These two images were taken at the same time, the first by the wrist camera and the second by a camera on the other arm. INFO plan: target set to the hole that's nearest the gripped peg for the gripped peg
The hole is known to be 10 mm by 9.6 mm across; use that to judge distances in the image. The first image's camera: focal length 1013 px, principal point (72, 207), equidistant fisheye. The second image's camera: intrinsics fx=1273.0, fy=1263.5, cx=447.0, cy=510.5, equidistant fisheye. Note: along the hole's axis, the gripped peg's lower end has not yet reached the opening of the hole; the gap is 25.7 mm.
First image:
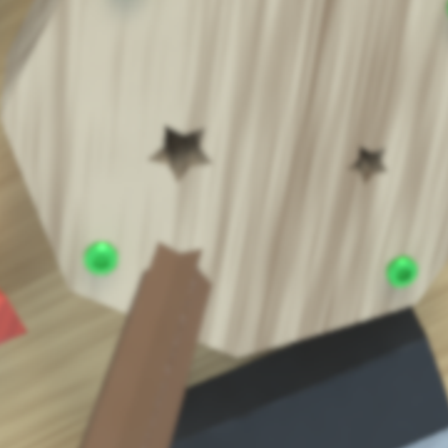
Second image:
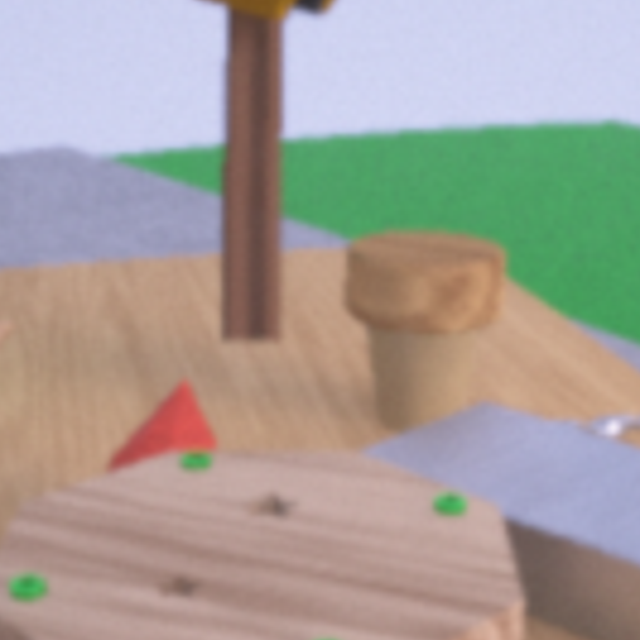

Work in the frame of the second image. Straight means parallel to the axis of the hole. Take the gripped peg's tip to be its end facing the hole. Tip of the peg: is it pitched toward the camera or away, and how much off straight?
Toward, 18°
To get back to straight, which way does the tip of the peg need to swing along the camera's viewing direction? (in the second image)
Away from the camera
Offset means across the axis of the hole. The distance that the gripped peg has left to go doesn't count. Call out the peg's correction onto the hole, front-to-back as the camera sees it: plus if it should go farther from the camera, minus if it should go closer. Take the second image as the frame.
-4.4 mm
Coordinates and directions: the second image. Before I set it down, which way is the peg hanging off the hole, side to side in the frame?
Left
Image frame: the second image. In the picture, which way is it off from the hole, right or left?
left
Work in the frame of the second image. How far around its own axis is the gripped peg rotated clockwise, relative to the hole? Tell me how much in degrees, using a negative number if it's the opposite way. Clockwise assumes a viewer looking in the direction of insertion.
-3
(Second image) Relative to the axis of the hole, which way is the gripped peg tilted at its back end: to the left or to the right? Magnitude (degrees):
1° right
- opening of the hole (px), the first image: (181, 152)
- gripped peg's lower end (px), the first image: (178, 269)
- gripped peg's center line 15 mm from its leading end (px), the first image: (153, 347)
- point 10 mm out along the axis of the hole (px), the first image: (189, 183)
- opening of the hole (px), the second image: (268, 506)
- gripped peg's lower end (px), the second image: (249, 341)
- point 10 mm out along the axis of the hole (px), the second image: (267, 447)
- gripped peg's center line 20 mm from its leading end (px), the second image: (250, 212)
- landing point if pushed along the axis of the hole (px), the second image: (252, 495)
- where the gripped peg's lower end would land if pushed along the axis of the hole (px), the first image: (159, 176)
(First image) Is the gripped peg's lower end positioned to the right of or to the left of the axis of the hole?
left
